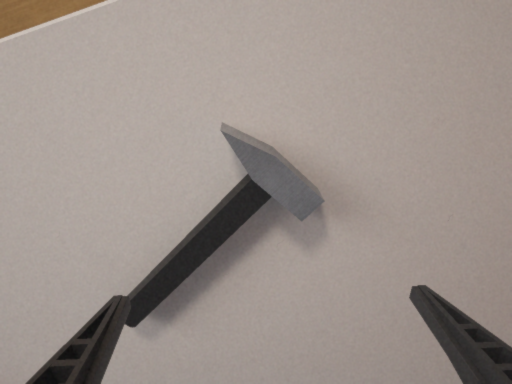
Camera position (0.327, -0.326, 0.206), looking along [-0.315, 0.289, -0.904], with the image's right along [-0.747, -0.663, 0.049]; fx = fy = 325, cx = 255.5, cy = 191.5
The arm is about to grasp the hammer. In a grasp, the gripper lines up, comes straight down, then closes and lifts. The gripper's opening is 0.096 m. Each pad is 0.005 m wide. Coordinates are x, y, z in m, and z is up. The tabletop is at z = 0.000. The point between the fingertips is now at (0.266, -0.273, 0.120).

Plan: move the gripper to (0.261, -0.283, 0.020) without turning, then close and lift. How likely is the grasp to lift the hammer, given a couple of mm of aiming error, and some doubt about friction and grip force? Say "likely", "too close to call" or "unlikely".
too close to call
